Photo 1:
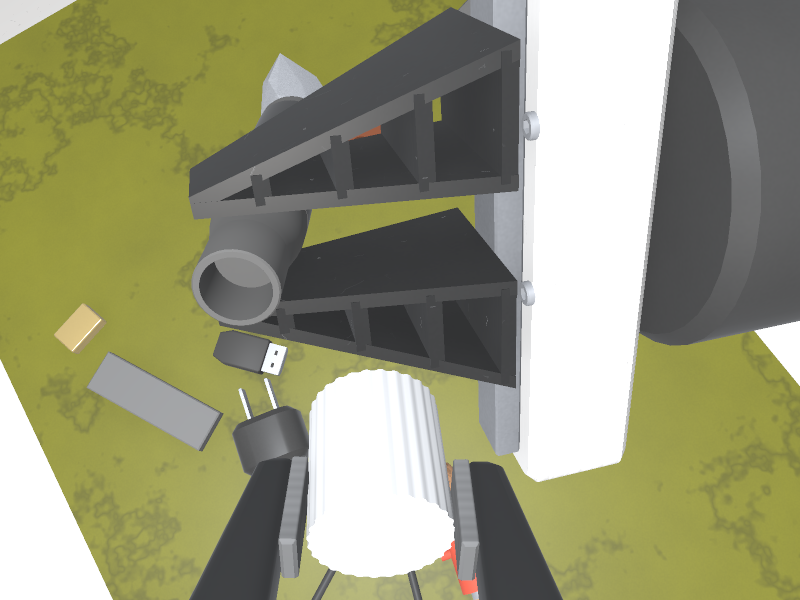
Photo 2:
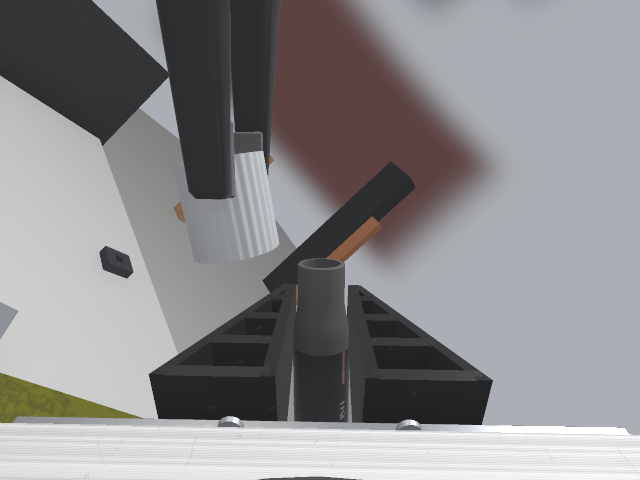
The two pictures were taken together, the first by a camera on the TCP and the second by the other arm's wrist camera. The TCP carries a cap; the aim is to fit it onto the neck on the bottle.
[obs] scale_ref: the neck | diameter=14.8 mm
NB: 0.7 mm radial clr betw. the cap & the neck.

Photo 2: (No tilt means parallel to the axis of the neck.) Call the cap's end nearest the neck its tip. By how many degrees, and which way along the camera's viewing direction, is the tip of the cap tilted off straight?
3° away from the camera
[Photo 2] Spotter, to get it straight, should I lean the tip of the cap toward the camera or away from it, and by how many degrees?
Toward the camera, 3°
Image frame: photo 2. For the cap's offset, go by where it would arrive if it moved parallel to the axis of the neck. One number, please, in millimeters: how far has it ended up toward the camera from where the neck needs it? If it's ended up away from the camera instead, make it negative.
+18.6 mm
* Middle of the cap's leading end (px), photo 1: (373, 414)
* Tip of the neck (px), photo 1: (236, 289)
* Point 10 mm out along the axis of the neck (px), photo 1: (223, 323)
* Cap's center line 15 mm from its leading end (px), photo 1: (378, 489)
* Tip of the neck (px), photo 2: (321, 263)
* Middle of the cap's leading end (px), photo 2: (237, 250)
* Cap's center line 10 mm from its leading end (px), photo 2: (229, 212)
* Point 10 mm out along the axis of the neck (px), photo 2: (321, 231)
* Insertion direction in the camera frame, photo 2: [0.00, 0.98, 0.18]
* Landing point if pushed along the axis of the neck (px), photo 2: (238, 282)
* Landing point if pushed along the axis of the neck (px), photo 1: (374, 383)
